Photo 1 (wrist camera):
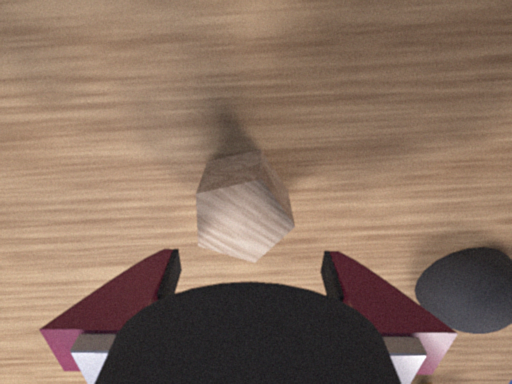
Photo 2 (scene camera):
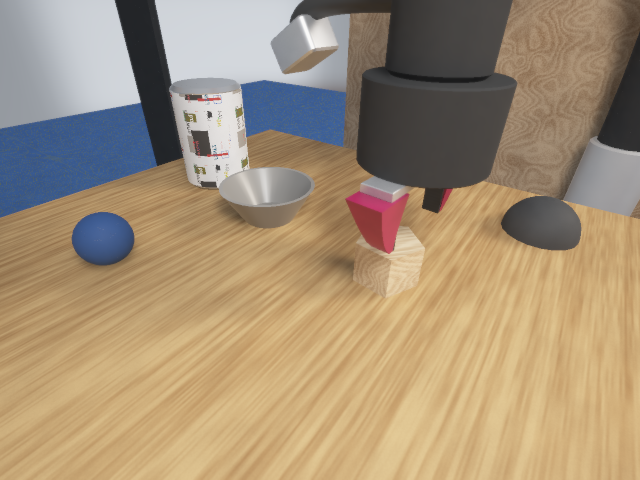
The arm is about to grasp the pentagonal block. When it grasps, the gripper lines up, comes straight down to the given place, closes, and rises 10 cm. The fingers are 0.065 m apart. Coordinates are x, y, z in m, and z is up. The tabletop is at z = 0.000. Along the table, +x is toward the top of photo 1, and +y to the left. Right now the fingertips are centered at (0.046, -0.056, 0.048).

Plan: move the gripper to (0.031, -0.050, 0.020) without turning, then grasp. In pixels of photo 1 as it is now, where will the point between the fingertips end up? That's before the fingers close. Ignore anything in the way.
(243, 244)

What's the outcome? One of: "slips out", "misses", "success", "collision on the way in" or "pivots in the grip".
slips out
